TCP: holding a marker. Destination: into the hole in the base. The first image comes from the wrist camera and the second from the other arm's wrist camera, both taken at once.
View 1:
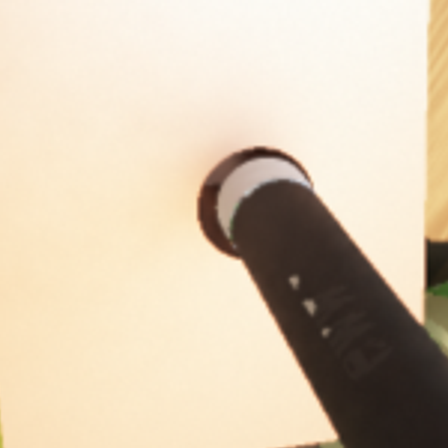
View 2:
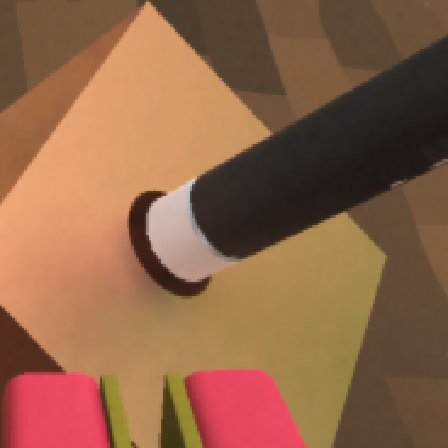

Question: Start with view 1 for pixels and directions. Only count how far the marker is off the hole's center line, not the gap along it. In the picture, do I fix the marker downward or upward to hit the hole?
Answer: Fix it downward in the picture.
